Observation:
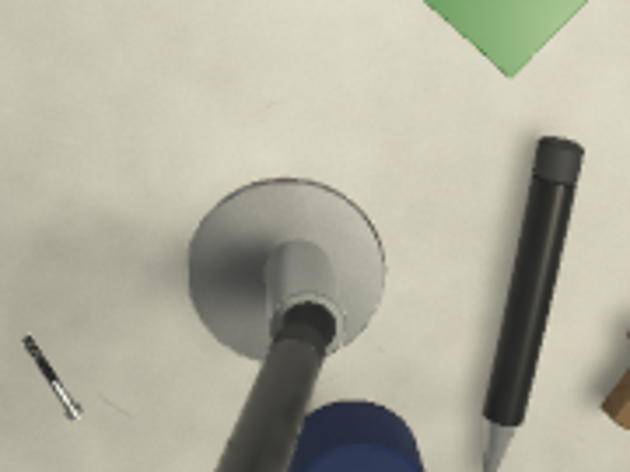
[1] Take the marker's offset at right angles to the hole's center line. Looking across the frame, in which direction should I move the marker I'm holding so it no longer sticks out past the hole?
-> To the right.

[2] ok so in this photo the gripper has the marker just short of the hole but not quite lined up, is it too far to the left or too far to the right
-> too far to the left

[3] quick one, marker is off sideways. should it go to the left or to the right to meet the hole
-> to the right

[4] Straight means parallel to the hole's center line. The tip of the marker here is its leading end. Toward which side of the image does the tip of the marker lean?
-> Right
